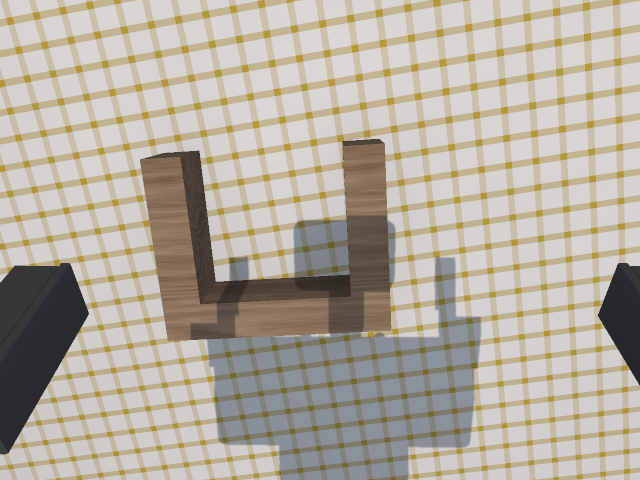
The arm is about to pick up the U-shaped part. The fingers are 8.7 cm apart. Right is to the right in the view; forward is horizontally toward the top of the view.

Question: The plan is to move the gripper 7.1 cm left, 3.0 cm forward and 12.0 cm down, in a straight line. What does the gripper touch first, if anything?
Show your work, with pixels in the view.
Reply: Path of the gripper's tip: (338, 288) to (154, 103)
Height above the table: 17.6 cm to 5.6 cm
Nothing is in the way.
Answer: Nothing
